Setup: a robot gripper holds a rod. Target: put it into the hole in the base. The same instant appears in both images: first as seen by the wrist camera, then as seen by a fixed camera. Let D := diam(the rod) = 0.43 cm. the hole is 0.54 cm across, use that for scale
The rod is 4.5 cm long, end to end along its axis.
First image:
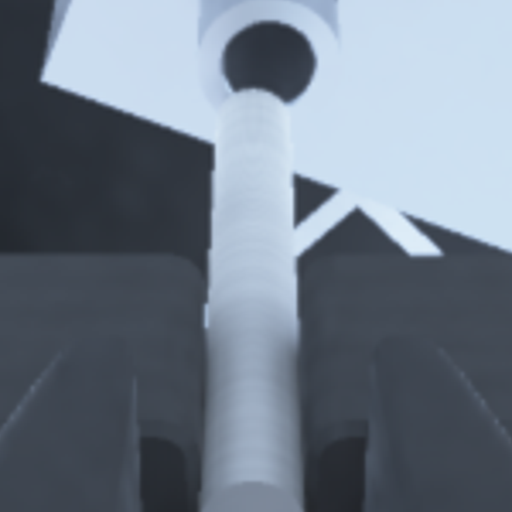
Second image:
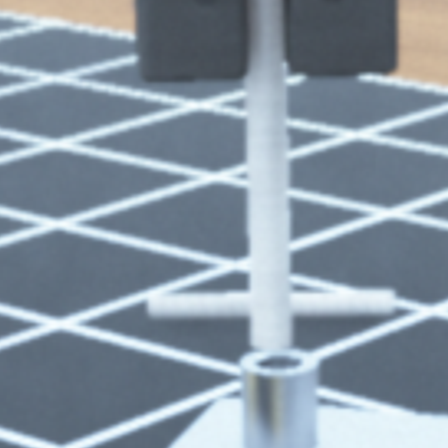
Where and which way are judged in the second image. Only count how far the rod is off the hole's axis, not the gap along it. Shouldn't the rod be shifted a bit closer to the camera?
No
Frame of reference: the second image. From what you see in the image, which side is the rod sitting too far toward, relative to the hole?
The left
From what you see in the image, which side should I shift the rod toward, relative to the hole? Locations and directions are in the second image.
The right
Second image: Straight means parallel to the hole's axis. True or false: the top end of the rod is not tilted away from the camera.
False
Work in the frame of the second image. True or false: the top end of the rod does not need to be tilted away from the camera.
True
